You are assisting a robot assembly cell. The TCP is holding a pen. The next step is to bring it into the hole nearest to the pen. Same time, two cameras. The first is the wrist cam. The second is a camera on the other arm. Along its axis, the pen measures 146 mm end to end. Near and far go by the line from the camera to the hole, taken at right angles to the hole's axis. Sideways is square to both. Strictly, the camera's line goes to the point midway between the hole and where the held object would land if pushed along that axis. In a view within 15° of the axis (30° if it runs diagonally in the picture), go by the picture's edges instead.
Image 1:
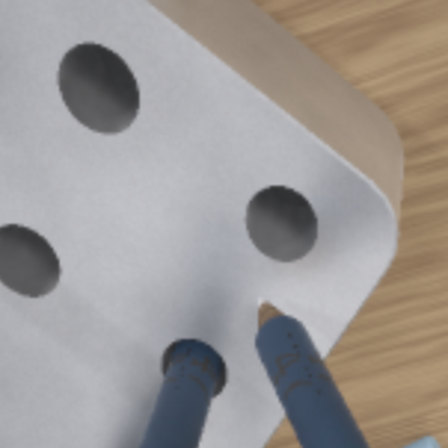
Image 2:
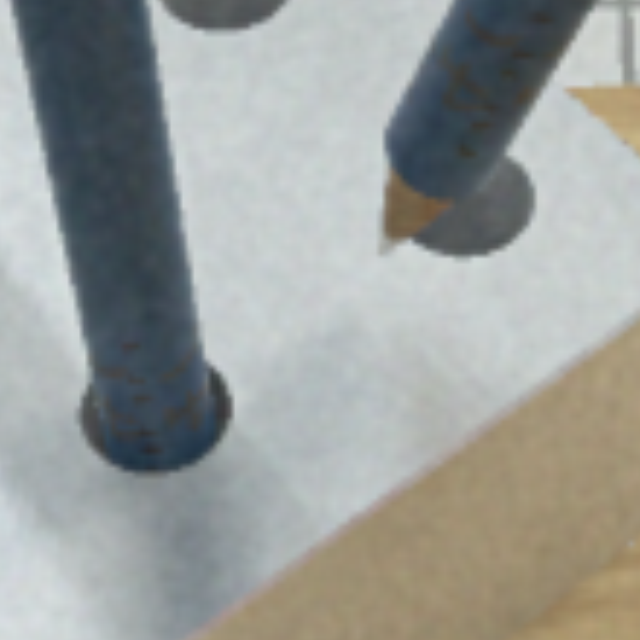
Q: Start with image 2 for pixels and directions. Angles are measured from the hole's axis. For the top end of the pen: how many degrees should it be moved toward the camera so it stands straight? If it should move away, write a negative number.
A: -6°
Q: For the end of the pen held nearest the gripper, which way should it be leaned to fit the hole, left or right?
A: left
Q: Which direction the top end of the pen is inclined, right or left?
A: It is inclined to the right.
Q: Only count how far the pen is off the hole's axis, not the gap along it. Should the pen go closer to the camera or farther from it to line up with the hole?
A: Farther
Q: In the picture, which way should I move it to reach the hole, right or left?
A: right
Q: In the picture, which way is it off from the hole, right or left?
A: left
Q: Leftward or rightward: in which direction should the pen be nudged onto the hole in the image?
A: Rightward
